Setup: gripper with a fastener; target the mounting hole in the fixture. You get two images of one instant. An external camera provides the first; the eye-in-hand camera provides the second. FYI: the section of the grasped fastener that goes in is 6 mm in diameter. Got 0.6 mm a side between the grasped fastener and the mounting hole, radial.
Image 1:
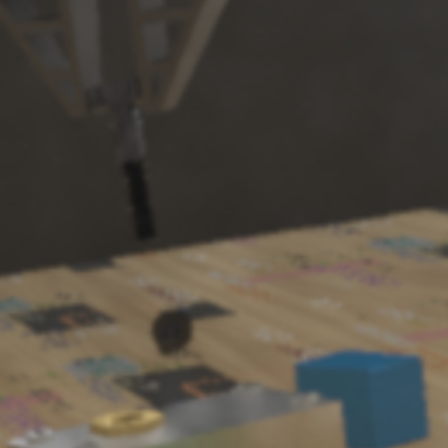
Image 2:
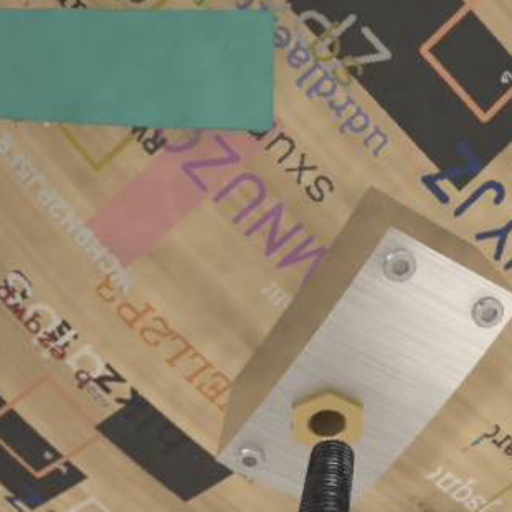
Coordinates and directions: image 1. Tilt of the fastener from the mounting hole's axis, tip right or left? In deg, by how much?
right, 4 degrees
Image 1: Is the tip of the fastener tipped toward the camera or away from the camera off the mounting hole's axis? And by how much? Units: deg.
toward, 7 degrees
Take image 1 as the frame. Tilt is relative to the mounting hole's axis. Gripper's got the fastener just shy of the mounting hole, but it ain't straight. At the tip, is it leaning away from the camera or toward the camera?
Toward
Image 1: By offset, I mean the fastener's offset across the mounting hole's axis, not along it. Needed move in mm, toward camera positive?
18 mm
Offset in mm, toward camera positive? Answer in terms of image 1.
-18 mm
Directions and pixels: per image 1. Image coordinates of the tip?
(147, 241)
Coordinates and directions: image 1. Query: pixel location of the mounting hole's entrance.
(125, 418)
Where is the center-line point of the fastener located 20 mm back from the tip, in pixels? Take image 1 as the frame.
(131, 152)
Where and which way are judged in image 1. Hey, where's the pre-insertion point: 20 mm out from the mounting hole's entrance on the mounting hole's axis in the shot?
(114, 328)
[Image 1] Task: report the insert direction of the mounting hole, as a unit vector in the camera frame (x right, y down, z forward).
[0.14, 0.98, 0.17]
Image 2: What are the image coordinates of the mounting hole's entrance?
(327, 425)
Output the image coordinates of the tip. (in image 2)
(332, 455)
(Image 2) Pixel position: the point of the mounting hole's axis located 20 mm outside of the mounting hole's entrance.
(331, 487)
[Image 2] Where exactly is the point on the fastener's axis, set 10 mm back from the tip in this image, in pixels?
(326, 497)
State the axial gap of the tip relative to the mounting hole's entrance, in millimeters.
36 mm
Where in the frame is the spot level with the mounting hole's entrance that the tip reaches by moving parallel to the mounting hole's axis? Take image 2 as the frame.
(324, 340)
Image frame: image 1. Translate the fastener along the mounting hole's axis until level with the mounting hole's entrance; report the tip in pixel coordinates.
(165, 397)
